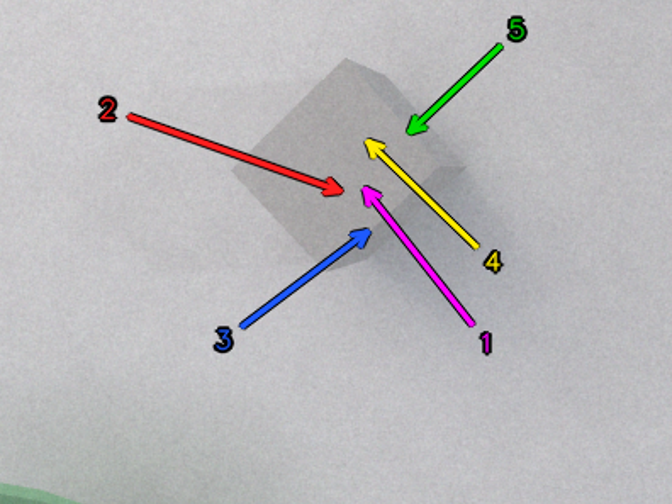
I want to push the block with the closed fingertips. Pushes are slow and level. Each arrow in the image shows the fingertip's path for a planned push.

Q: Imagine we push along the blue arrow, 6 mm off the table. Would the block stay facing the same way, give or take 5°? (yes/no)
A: no
